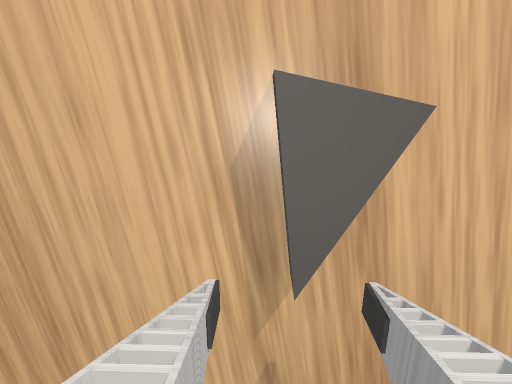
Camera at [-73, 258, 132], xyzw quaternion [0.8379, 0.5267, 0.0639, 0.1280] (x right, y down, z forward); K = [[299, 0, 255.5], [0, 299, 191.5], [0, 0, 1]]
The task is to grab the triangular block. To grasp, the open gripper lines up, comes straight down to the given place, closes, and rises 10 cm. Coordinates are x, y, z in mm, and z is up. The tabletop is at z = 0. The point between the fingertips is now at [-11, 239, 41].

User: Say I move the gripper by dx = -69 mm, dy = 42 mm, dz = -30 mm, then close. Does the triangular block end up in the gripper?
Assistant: No
